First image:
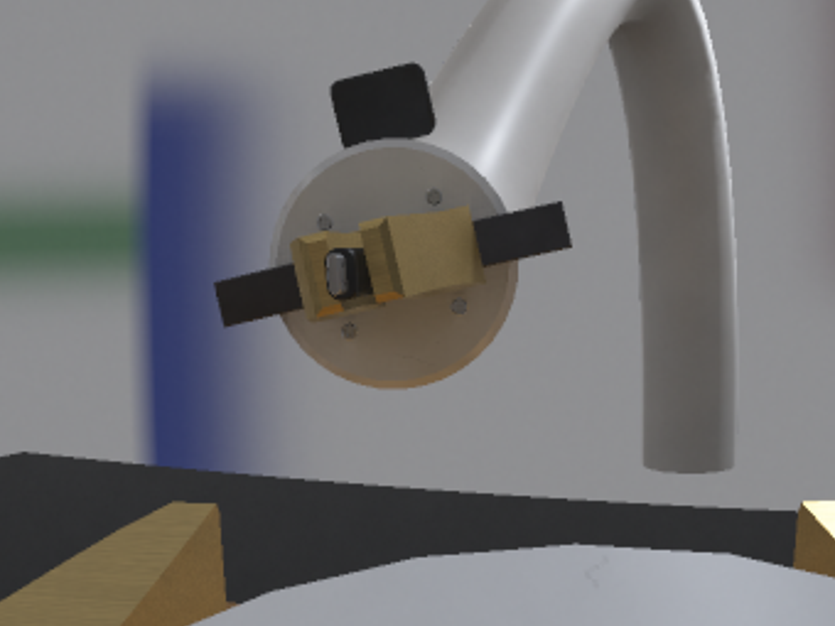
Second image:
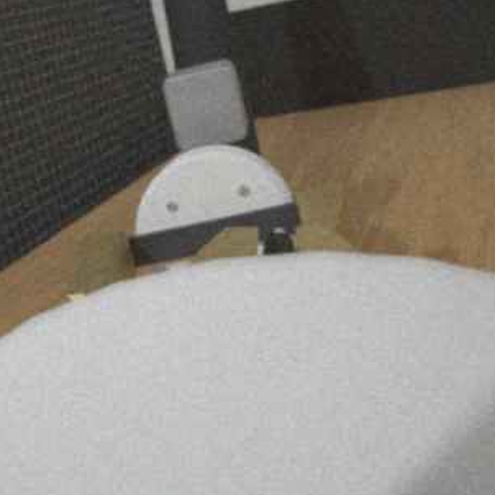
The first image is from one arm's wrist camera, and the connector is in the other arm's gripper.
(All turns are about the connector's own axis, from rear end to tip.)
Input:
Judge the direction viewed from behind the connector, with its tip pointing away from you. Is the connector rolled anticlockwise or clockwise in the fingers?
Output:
anticlockwise
